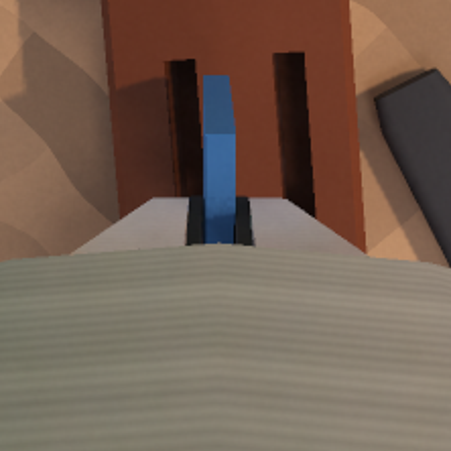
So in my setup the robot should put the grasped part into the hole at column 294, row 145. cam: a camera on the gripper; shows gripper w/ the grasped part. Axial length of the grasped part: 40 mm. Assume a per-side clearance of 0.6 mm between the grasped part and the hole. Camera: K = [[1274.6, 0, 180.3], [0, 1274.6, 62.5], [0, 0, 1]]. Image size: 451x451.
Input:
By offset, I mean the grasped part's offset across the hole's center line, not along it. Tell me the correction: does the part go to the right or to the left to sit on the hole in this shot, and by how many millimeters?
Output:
To the right, 12 millimeters
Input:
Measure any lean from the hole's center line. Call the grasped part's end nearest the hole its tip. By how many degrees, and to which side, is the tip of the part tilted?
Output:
6.1° to the left
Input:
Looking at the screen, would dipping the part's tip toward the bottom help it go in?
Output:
Yes
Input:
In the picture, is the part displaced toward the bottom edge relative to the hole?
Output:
Yes
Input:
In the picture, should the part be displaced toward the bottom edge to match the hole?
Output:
No
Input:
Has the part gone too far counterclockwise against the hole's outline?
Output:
No
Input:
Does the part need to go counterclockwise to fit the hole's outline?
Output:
Yes
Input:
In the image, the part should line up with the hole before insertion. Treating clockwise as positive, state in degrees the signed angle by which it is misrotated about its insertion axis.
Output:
+4.8°
